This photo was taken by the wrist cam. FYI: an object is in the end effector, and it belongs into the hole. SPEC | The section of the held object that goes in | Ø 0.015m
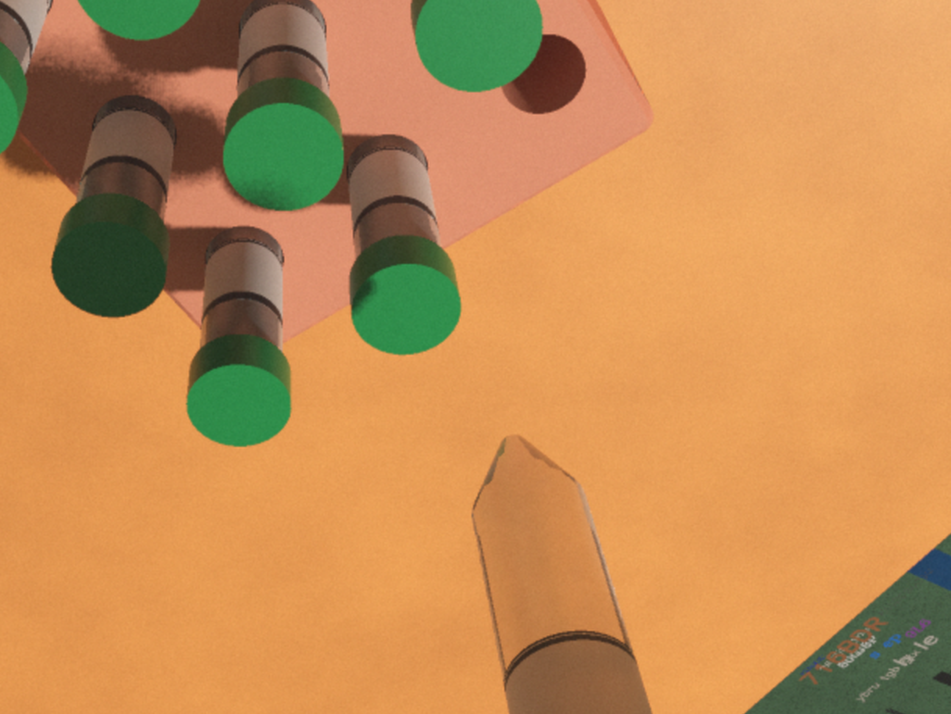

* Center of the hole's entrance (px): [543, 74]
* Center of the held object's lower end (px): [513, 445]
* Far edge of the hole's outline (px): [552, 111]
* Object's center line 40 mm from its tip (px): [567, 666]
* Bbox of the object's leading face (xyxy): [499, 434, 526, 455]
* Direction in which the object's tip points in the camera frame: [-0.04, -0.58, 0.81]
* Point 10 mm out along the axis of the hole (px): [552, 99]
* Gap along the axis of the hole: 85.1 mm
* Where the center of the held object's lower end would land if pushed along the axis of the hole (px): [449, 153]
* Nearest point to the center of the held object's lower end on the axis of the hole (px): [646, 351]

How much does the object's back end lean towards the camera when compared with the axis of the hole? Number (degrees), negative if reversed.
1

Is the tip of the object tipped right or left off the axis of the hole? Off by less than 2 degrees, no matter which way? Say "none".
none

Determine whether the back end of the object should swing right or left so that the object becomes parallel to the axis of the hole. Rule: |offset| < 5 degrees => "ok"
ok

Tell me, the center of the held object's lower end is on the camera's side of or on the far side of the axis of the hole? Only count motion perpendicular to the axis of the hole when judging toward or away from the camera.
Far side

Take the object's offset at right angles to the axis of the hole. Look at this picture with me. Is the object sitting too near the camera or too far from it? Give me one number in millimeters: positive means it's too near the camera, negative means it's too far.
-9.6 mm
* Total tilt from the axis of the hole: 2 degrees
